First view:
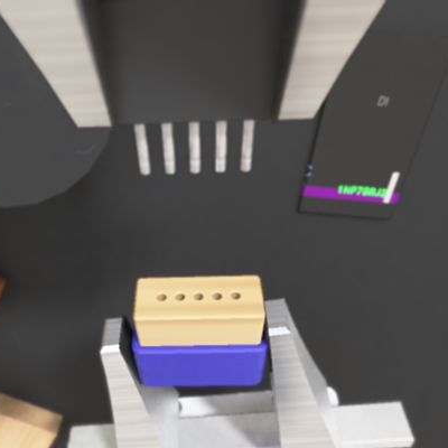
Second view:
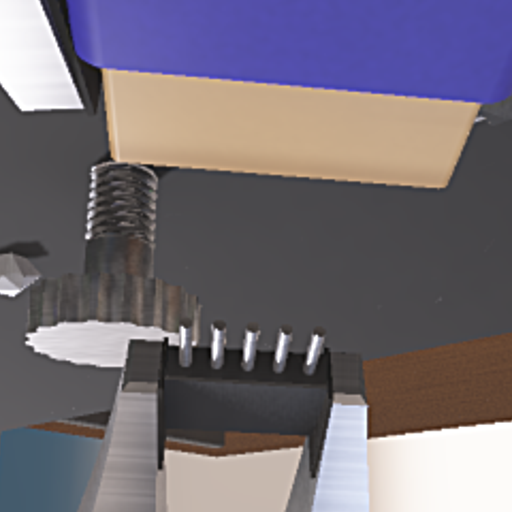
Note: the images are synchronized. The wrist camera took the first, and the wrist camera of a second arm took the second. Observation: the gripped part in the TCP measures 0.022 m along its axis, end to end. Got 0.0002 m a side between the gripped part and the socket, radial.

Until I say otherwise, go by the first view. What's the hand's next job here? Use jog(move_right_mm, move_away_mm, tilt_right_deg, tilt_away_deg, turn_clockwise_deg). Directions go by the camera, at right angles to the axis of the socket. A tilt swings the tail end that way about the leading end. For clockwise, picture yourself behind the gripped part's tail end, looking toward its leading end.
jog(0.0, 0.0, 0, 0, 0)
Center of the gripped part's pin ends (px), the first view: (195, 170)
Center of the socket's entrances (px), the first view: (198, 295)
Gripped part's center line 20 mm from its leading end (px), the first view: (191, 10)
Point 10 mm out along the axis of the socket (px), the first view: (197, 259)
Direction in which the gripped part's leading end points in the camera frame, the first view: [0.05, 0.68, 0.74]
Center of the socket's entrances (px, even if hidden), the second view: (282, 127)
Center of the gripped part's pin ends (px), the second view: (253, 327)
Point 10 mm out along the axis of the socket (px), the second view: (269, 214)
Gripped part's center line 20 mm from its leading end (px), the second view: (240, 410)
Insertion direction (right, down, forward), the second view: [0.10, -0.49, -0.86]
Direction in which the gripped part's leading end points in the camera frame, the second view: [0.10, -0.49, -0.86]
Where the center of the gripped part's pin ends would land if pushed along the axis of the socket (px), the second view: (282, 127)
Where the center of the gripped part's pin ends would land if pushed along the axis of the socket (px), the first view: (198, 295)
